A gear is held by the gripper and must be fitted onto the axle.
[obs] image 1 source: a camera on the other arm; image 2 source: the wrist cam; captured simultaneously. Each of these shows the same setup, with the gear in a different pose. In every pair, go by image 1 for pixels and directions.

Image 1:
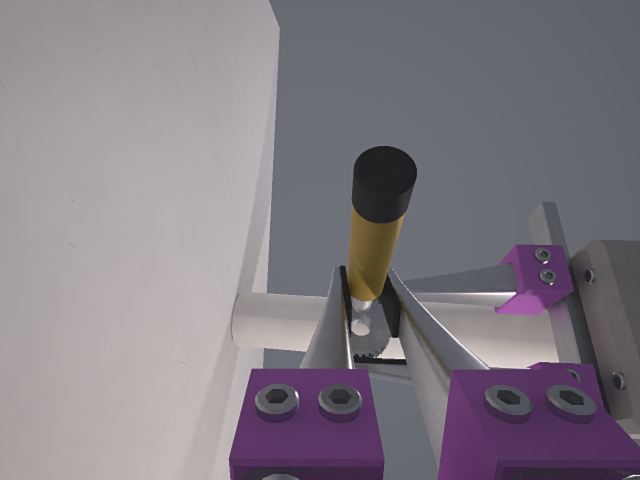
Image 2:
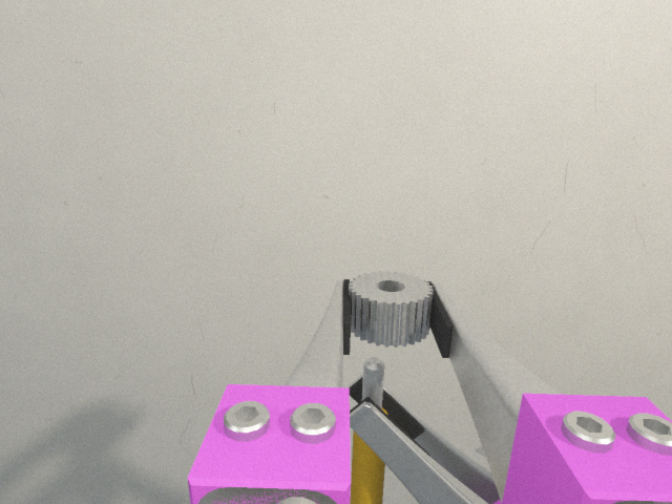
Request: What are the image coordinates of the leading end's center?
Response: (361, 324)
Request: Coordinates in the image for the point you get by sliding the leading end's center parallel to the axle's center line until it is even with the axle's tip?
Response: (363, 315)
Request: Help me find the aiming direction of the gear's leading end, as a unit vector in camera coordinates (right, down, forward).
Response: [-0.04, -0.45, -0.89]
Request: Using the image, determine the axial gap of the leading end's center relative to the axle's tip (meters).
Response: 0.0115

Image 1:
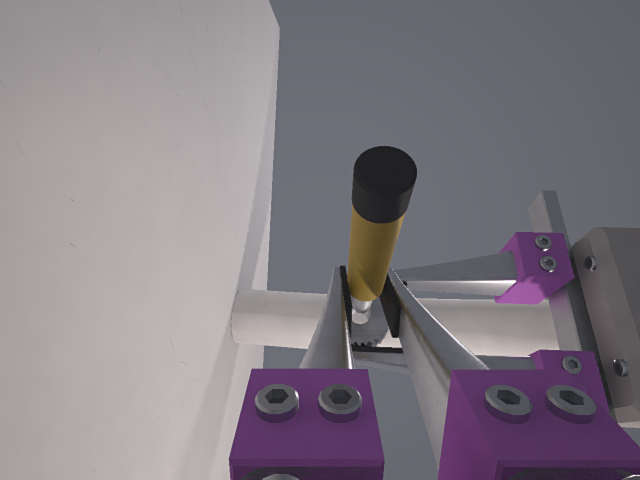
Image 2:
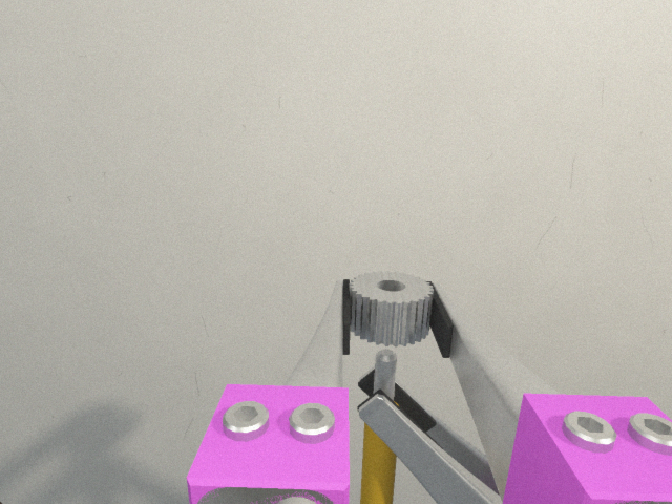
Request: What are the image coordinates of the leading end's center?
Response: (359, 313)
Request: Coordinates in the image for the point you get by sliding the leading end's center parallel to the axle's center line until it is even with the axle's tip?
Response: (361, 305)
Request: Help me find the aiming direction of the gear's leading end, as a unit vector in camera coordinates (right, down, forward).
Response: [-0.03, -0.46, -0.89]
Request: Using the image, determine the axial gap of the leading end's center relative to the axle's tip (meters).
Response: 0.0084

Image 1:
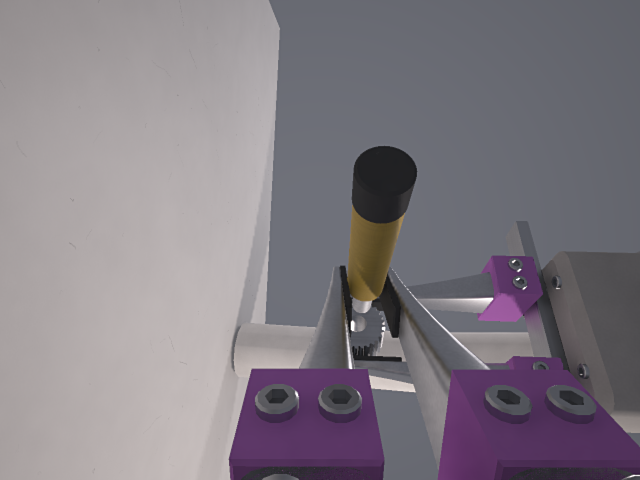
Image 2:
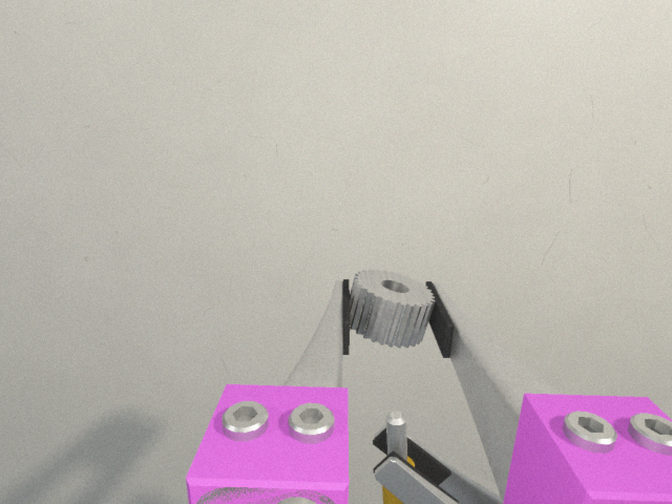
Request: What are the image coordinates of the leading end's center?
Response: (356, 323)
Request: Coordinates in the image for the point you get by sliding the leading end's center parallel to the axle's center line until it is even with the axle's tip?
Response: (361, 298)
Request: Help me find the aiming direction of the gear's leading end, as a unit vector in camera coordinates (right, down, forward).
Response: [-0.03, -0.70, -0.71]
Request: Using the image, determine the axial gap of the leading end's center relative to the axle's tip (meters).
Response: 0.0299

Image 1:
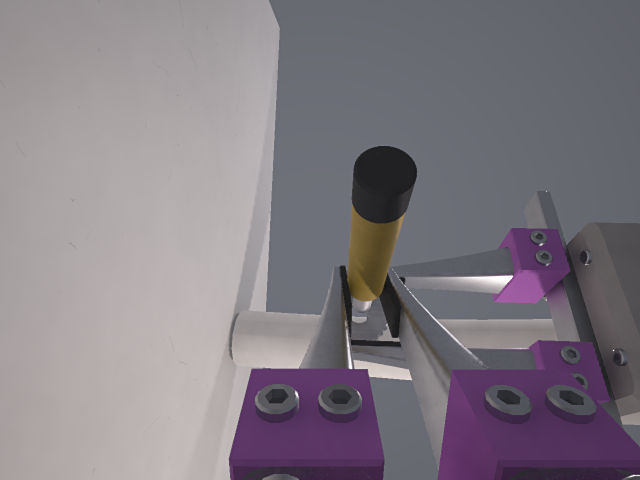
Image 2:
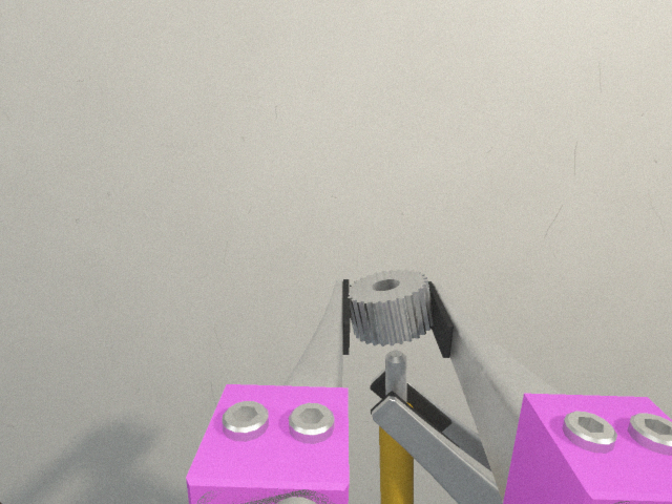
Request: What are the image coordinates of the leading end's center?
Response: (359, 311)
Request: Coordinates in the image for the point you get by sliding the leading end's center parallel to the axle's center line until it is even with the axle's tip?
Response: (360, 303)
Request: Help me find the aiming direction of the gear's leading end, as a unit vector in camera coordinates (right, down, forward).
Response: [-0.02, -0.31, -0.95]
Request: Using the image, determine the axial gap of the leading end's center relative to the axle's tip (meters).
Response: 0.0089

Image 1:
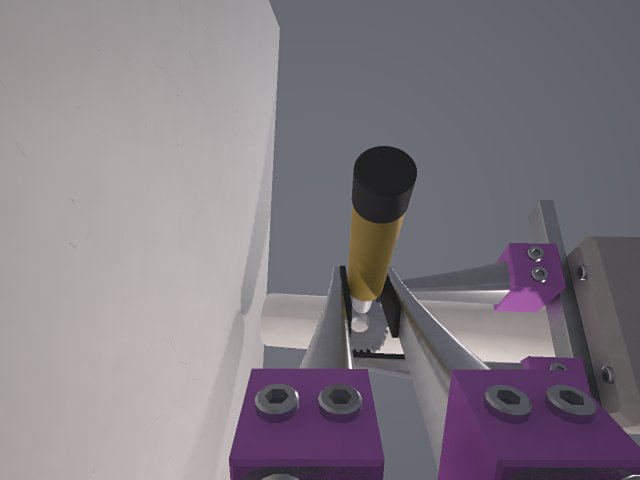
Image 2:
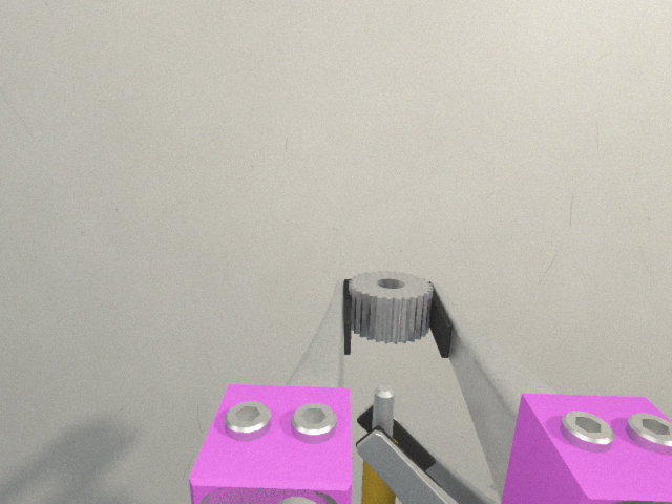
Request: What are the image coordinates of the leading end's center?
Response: (359, 321)
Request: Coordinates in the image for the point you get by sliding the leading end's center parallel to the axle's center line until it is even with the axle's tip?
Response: (362, 305)
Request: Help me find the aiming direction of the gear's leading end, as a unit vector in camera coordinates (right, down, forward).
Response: [-0.07, -0.46, -0.88]
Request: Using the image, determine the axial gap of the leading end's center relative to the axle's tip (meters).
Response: 0.0197

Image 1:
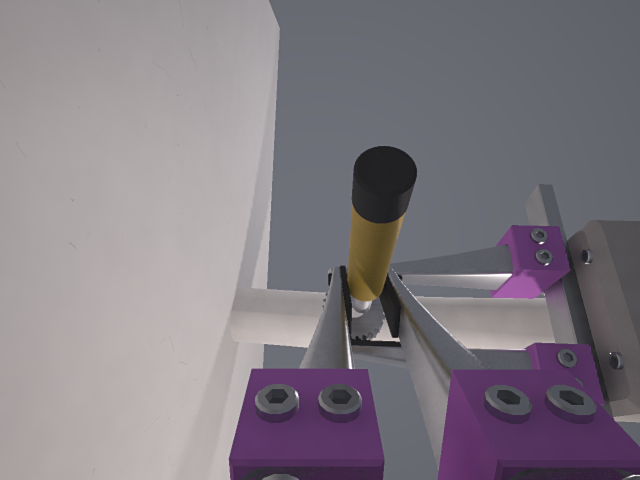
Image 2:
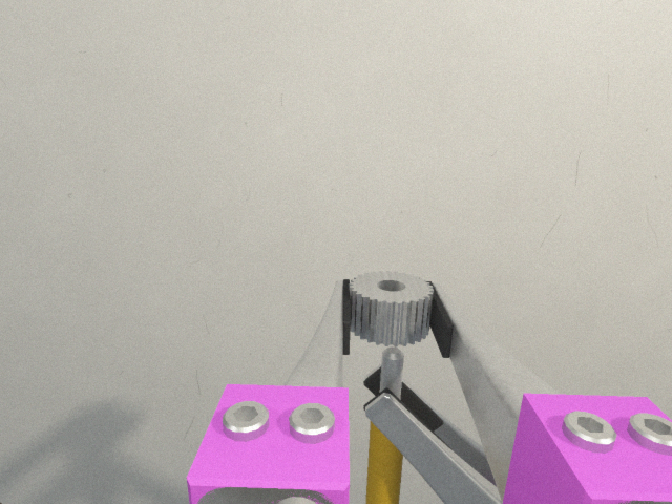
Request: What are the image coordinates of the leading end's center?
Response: (354, 306)
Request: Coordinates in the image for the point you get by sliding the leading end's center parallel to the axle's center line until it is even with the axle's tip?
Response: (355, 300)
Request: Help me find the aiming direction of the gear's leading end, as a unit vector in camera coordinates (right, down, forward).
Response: [-0.03, -0.46, -0.89]
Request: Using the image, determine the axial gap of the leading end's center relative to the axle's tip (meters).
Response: 0.0065
